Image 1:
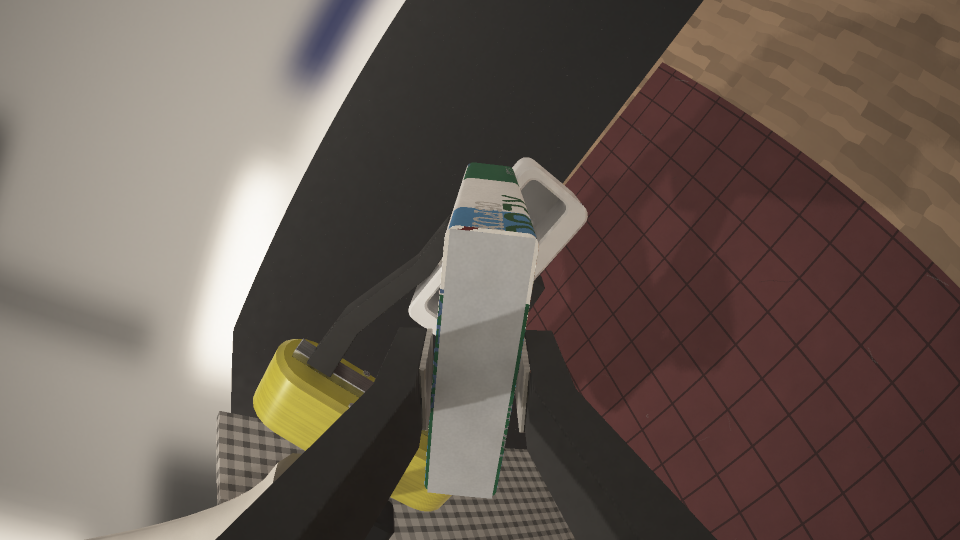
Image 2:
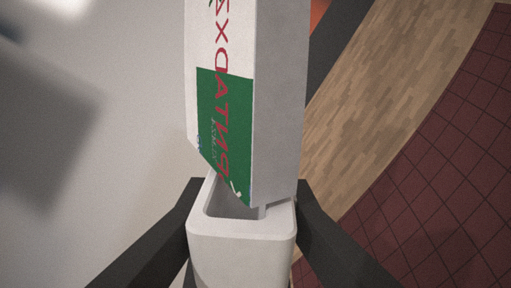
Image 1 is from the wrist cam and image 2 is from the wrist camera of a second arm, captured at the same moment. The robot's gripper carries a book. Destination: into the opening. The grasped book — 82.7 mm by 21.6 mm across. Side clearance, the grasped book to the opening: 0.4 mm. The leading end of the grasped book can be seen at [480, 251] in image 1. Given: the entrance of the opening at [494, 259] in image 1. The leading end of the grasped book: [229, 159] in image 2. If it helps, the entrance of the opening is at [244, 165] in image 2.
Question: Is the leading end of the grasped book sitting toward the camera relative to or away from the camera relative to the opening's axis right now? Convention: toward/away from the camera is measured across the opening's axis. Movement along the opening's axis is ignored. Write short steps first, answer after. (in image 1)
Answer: Image 1: leading end at [480, 251], opening at [494, 259]
Image 2: leading end at [229, 159], opening at [244, 165]
Let g be the gap along the axis, d the offset away from image 1's camera, and s the offset to the right in image 1
s ≈ -6.5 mm
In image 1 it looks -3.3 mm out along the axis: 0.32 g + 0.95 d + 0.04 s = -3.3
In image 2 it looks 2.8 mm out along the axis: 0.9 g - 0.38 d + 0.23 s = 2.8
Solving: g = 3.0 mm, d = -4.2 mm
=> Toward
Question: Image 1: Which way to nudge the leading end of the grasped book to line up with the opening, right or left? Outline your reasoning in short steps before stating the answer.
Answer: Leading end at [480, 251], opening at [494, 259]
Gap along the axis ≈ 3.0 mm
Pushed straight in, it lands at [480, 249]
Its miss has a component of 13.6 px left
Scale that way ≈ 2.11 px/mm
Offset = 13.6 / 2.11 = 6.4 mm
=> Right
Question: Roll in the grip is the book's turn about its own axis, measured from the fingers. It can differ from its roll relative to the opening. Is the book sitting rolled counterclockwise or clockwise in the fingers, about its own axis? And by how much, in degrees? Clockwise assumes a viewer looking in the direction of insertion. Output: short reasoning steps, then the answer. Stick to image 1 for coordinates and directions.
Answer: Across its leading end, its midline runs from [457, 249] to [503, 254]
Square in the fingers, that would run from [457, 251] to [503, 252]
So it's rolled about 5° clockwise
=> Clockwise, 5°
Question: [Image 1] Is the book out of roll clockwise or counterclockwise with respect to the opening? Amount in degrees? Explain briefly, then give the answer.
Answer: Across its leading end, its midline runs from [457, 249] to [503, 254]
Matched to the opening, that would run from [462, 238] to [498, 265]
So it's rolled about 32° counterclockwise
=> Counterclockwise, 32°
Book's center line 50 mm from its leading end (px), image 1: [478, 292]
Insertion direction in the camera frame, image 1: [0.03, -0.34, 0.94]
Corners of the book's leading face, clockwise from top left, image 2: [186, 136], [218, 132], [298, 194], [248, 209]
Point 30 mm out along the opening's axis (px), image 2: [245, 105]
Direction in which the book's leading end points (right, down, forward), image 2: [-0.03, 0.93, 0.36]
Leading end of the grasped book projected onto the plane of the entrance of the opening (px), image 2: [229, 165]
